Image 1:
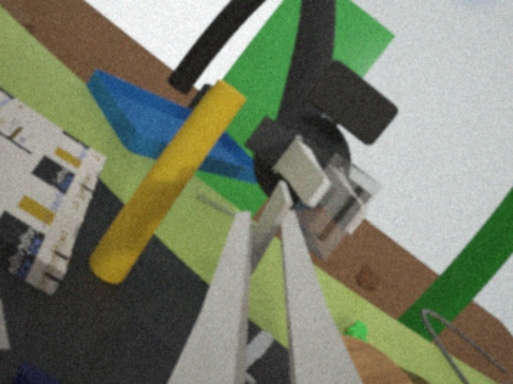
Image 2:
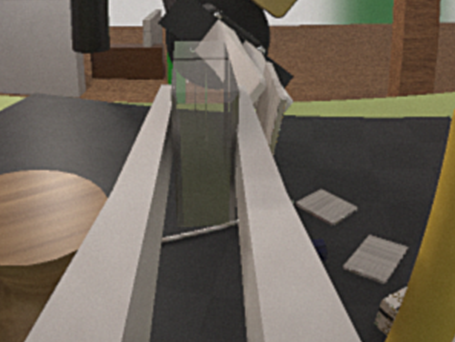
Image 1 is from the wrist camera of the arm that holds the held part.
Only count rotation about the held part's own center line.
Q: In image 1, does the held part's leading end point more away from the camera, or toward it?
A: away
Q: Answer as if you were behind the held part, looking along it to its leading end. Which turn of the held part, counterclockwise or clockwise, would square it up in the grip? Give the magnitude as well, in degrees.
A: counterclockwise, 30°
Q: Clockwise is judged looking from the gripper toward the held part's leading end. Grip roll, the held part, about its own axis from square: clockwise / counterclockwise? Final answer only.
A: clockwise
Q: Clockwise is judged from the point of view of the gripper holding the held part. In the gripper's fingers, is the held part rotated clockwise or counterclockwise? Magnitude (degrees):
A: clockwise, 30°
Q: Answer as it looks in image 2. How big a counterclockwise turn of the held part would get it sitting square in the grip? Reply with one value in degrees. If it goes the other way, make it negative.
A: -30
